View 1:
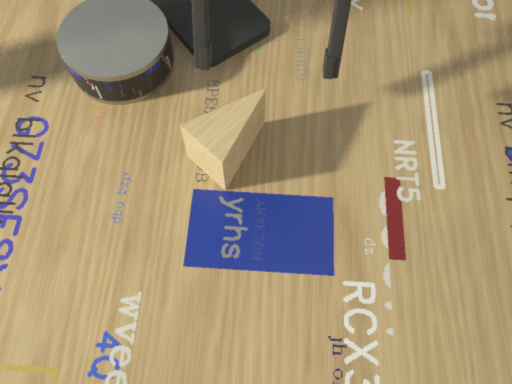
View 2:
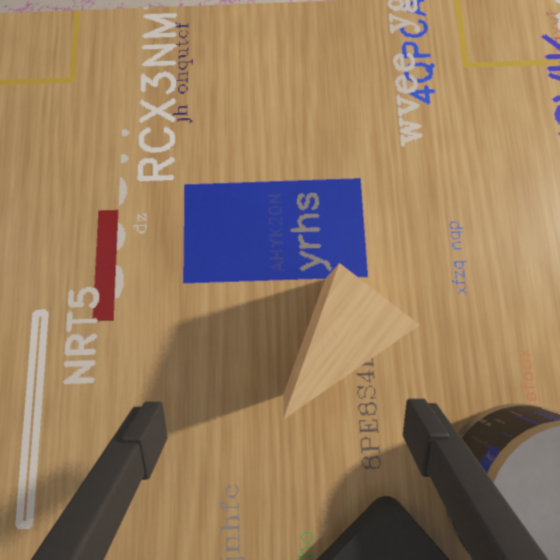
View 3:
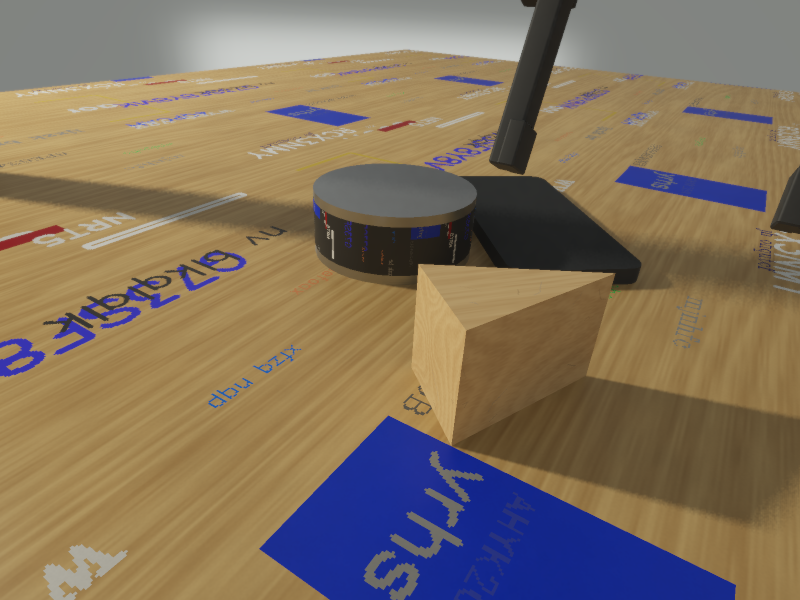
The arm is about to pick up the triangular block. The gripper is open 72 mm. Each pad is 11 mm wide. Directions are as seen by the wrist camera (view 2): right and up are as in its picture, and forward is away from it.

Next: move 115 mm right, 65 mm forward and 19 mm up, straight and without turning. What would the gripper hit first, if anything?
The triangular block

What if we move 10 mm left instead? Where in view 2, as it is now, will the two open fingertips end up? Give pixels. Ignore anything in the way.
(132, 420) and (370, 417)

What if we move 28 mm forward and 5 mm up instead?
(191, 376) and (375, 374)

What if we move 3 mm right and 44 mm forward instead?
(209, 376) and (372, 374)

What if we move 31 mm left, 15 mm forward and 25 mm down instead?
(94, 470) and (298, 467)

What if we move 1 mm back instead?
(164, 420) and (404, 417)

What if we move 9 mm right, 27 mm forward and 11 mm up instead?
(213, 360) and (398, 358)
